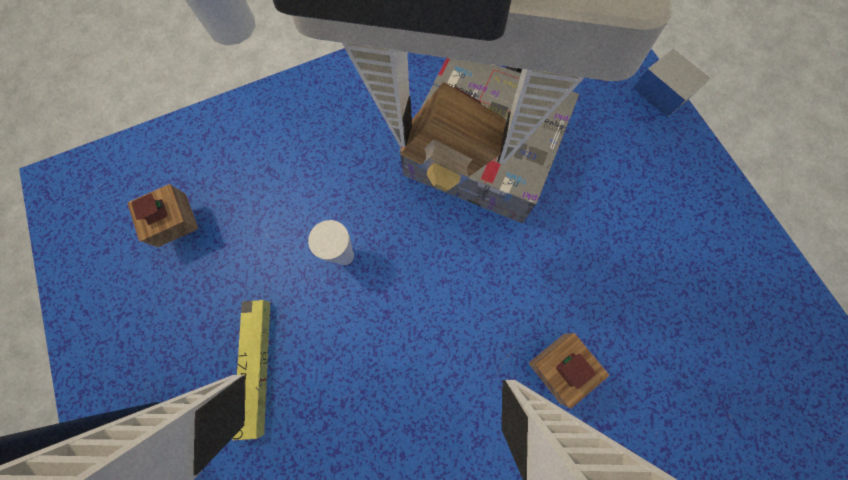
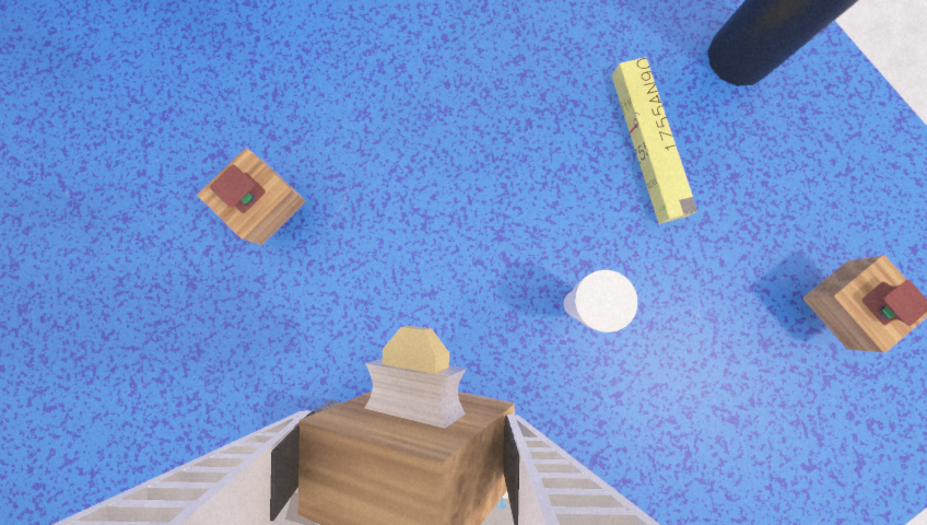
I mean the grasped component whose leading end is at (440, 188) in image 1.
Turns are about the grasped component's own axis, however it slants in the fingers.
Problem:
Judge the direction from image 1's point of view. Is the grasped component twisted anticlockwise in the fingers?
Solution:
no
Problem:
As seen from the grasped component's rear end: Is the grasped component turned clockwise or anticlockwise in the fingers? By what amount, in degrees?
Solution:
anticlockwise, 28.9 deg
